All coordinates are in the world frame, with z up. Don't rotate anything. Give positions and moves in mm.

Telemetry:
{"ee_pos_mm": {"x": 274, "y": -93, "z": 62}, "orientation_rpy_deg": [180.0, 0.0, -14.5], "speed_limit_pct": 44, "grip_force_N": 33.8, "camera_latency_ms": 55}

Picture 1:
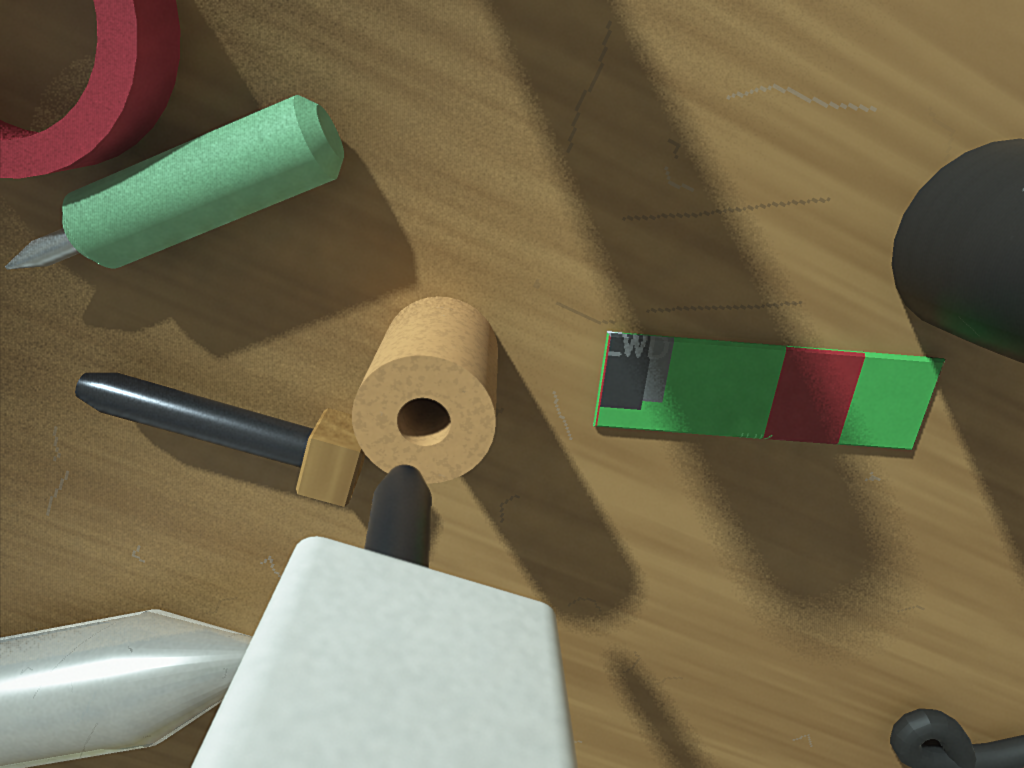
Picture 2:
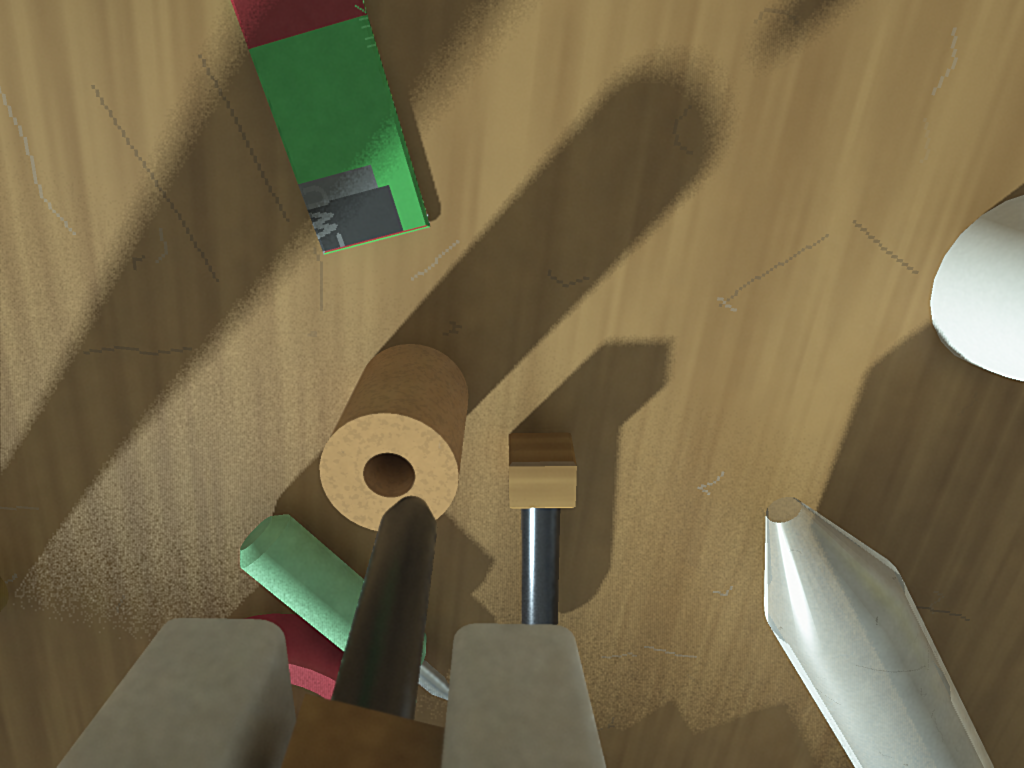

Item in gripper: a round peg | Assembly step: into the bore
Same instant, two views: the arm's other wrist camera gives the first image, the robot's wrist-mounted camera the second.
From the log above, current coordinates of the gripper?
{"x": 274, "y": -93, "z": 62}
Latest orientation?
[180.0, 0.0, -14.5]
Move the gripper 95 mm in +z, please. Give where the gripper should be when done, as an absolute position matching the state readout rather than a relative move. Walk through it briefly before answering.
Now at {"x": 274, "y": -93, "z": 62}
Move by {"x": 0, "y": 0, "z": 95}
x: 274 + 0 = 274
y: -93 + 0 = -93
z: 62 + 95 = 157
Answer: {"x": 274, "y": -93, "z": 157}
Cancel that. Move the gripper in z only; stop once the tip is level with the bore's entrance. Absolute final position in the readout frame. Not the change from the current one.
{"x": 274, "y": -93, "z": 55}
